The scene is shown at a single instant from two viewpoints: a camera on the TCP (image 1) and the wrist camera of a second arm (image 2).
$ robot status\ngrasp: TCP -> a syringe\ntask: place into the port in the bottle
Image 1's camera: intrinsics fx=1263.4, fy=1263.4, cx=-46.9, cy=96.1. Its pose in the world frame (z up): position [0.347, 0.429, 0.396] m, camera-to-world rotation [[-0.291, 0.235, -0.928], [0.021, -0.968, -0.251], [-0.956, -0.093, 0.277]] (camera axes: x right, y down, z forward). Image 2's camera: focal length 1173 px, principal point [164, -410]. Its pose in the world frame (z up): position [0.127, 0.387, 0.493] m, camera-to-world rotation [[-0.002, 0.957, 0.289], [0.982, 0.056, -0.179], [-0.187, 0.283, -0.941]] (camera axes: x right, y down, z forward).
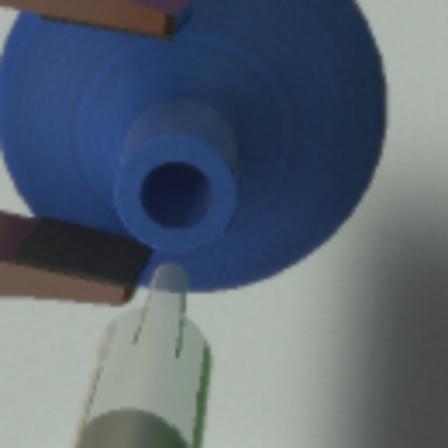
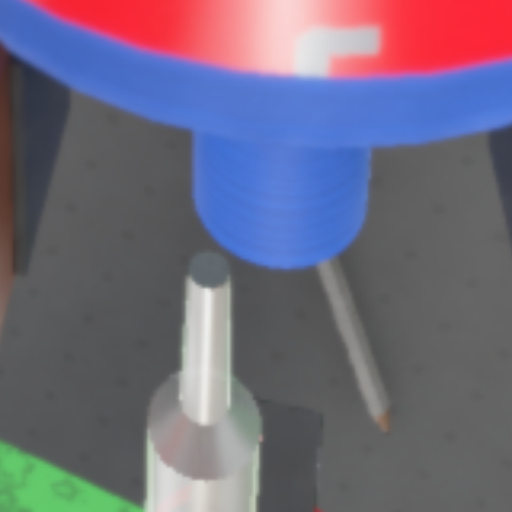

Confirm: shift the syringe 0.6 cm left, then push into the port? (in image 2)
Not yet. That move goes the wrong way. Tilt the syringe's back end 2.4 degrees farther from the camera, pivoting on its tip. Move the syringe 0.6 cm right. Then slide it straight in.

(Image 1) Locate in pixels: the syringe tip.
[171, 278]

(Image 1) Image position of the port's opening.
[176, 195]

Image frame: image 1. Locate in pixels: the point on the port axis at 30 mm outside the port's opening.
[165, 298]

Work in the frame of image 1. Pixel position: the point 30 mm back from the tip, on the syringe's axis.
[143, 412]

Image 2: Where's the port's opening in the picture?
[279, 193]

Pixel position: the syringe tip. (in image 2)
[209, 269]

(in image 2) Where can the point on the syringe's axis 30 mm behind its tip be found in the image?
[201, 496]

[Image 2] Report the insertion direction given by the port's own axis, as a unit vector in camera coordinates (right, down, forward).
[-0.01, -0.93, -0.38]

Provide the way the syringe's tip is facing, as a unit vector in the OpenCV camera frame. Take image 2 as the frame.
[0.01, -0.94, -0.34]

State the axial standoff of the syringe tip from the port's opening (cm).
1.1 cm

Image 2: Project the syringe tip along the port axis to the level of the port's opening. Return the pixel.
[210, 181]

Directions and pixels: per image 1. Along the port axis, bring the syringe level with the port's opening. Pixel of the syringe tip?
[174, 243]

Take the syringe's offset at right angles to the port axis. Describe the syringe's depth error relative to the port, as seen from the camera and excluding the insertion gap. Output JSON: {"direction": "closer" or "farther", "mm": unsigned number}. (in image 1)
{"direction": "farther", "mm": 6}

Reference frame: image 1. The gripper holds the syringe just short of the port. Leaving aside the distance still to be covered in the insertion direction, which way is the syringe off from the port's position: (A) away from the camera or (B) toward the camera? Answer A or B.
A
